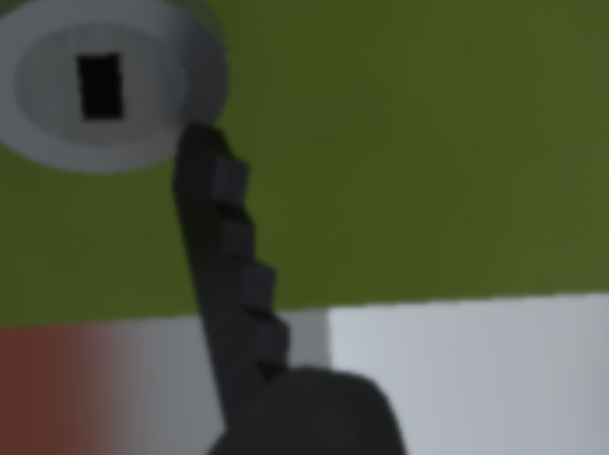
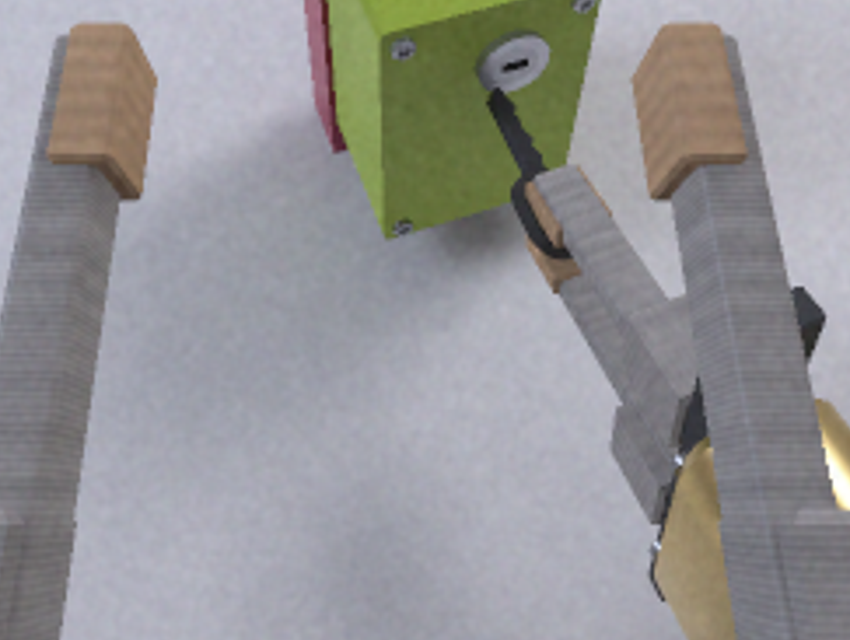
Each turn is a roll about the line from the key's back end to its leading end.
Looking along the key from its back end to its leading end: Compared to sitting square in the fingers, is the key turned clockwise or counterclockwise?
clockwise

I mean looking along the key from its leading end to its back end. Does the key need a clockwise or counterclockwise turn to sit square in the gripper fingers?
clockwise

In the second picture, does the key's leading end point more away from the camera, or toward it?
away
